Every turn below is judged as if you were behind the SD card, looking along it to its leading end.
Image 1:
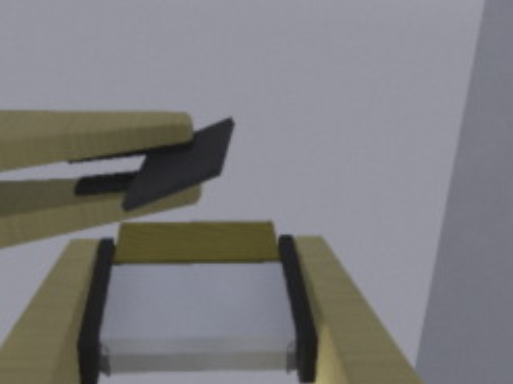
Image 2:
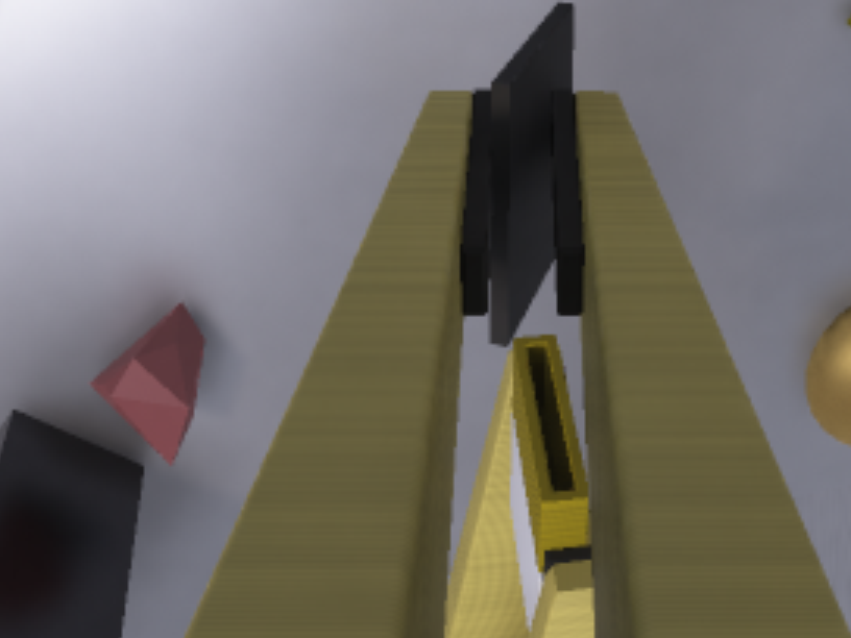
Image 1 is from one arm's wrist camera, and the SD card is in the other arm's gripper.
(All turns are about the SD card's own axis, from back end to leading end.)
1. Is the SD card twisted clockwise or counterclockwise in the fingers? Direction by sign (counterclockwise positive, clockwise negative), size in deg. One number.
-18
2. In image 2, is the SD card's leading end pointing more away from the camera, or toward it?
away
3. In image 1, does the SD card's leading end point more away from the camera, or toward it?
toward
